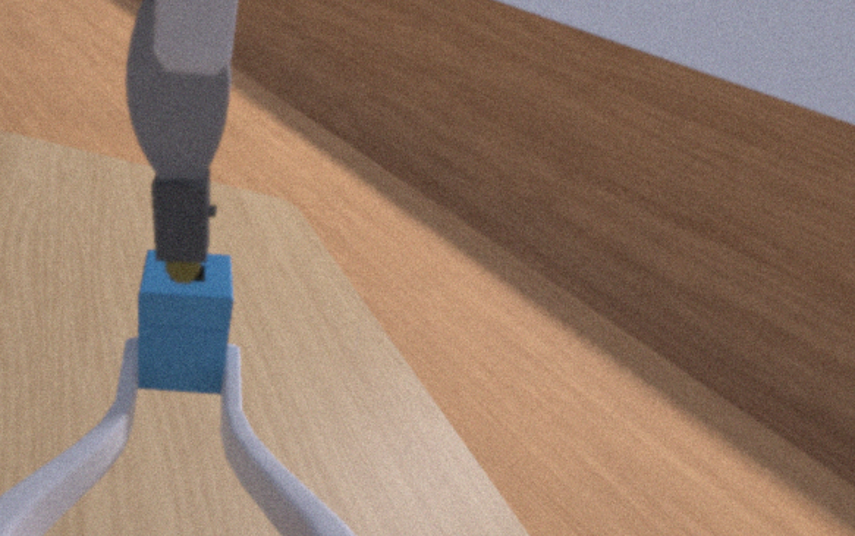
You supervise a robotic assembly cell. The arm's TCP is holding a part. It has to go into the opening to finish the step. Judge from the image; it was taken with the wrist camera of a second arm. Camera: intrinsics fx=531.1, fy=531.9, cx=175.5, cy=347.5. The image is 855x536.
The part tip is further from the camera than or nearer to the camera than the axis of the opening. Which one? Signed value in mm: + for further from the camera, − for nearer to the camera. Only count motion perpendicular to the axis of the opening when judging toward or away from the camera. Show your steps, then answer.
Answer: Tip at (184, 280), opening at (187, 272)
Gap along the axis ≈ 2.9 mm
Pushed straight in, it lands at (183, 293)
Its miss has a component of 22.0 px nearer to the camera
Scale that way ≈ 2.75 px/mm
Offset = 22.0 / 2.75 = 8.0 mm
So: -8.0
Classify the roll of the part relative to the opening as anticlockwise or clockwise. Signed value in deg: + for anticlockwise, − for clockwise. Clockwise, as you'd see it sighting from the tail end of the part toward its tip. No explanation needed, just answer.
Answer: -4
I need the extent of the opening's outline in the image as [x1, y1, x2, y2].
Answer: [170, 263, 204, 281]
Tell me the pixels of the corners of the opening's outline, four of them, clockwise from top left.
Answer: (172, 263), (204, 265), (204, 281), (170, 279)
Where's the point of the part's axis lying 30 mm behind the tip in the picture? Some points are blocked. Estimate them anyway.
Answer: (179, 99)
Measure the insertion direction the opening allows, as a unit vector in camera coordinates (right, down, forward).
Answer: [-0.05, 0.79, 0.61]
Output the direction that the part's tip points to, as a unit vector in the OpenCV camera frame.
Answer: [0.03, 0.77, 0.63]
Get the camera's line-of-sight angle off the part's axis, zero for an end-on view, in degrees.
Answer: 58 deg
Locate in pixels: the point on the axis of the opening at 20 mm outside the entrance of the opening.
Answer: (194, 169)
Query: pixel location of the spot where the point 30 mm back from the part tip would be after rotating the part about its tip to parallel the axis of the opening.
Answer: (196, 98)
